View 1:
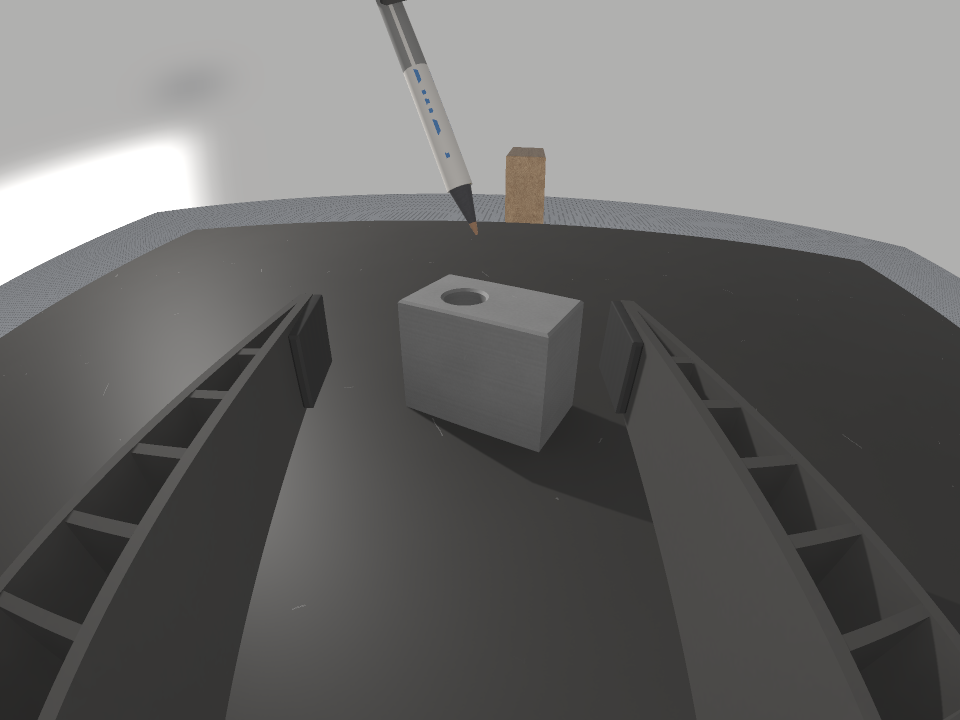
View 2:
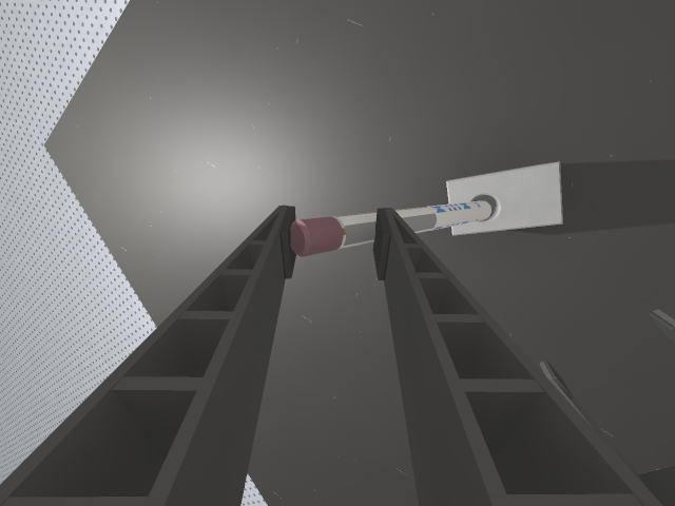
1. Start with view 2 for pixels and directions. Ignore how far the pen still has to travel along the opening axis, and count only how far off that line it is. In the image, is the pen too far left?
No
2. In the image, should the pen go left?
Yes
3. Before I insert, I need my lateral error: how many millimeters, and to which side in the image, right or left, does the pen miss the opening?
3.5 mm, right
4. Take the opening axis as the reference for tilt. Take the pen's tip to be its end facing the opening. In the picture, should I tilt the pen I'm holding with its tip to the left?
Yes
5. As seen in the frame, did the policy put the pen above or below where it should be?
Above
